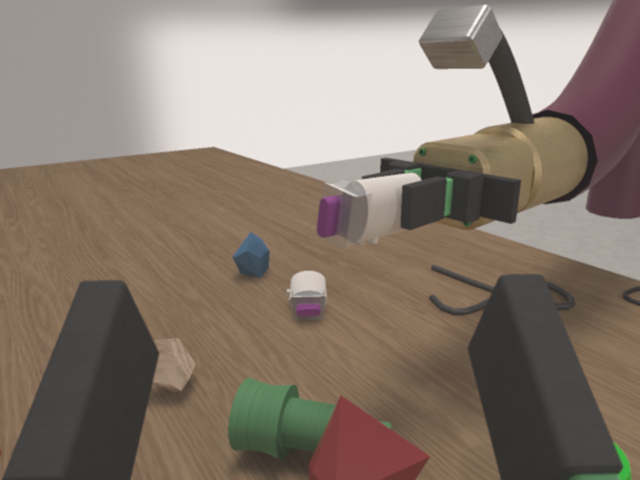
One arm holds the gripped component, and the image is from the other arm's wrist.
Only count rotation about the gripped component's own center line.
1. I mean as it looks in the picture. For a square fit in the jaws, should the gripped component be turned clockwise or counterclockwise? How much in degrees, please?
Counterclockwise, 7.4°

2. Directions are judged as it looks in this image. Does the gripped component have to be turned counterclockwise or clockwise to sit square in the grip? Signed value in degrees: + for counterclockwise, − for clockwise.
+7.4
